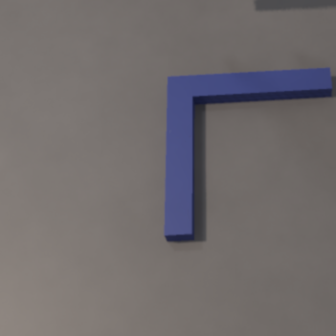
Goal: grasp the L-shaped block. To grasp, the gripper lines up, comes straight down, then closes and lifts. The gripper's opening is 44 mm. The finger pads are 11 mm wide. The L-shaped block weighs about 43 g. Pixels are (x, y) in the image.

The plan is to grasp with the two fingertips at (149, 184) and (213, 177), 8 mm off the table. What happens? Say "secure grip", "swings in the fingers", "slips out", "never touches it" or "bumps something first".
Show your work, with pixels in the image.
Way in: clear.
The fingers overlap it by 4 mm from their tips.
Width at the pads: 18 mm
Once gripped, the pads press on it head-on.
Weight: about 43 g
Center of mass: (217, 123), 53 mm horizontally from the middle of where it's gripped
The pads can hold that.
Answer: secure grip
